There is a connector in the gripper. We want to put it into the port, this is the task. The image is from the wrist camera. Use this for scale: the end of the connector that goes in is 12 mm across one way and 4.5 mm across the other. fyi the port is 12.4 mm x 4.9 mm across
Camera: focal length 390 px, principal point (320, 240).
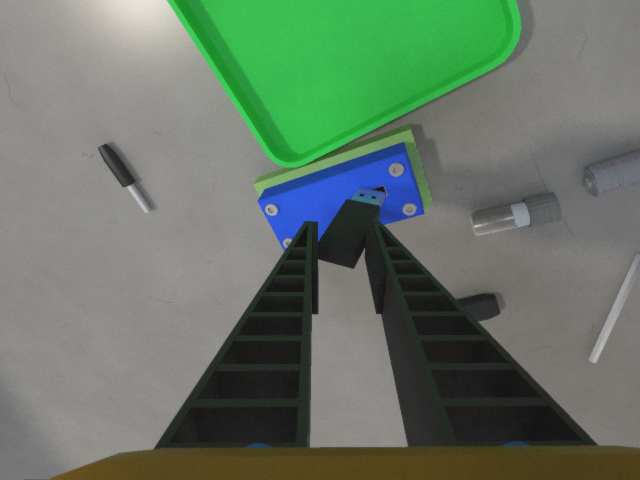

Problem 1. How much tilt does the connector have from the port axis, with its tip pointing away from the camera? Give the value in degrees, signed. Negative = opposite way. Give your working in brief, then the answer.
Tip at (371, 193)
30 mm back along its center line: (348, 234)
If it were straight, that would be at (369, 228)
The difference has a component of 8.8 px farther from the camera
At about 2.24 px/mm, that's 8.8 / 2.24 = 3.9 mm
Its tail end leans asin(3.9 / 30) = 7° that way, so its tip points closer to the camera
Final answer: -7

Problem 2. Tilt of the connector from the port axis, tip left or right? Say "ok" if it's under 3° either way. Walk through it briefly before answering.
Tip at (371, 193)
30 mm back along its center line: (348, 234)
If it were straight, that would be at (369, 228)
The difference has a component of 21.2 px left
At about 2.64 px/mm, that's 21.2 / 2.64 = 8.0 mm
Its tail end leans asin(8.0 / 30) = 15° that way, so its tip points right
Final answer: right

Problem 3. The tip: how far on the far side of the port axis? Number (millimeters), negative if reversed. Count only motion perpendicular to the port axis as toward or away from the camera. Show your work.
Tip at (371, 193), port at (371, 194)
Gap along the axis ≈ 1.9 mm
Pushed straight in, it lands at (371, 191)
Its miss has a component of 2.9 px closer to the camera
Scale that way ≈ 2.04 px/mm
Offset = 2.9 / 2.04 = 1.4 mm
Final answer: -1.4

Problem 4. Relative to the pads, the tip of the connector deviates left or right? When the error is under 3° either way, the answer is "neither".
right

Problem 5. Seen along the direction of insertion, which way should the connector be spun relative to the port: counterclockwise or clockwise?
It should be spun counterclockwise.

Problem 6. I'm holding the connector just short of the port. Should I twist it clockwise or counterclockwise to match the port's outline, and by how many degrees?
Counterclockwise, 23 degrees.
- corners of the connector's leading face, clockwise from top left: (358, 186), (385, 192), (384, 200), (358, 195)
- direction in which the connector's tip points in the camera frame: [0.40, -0.61, 0.69]
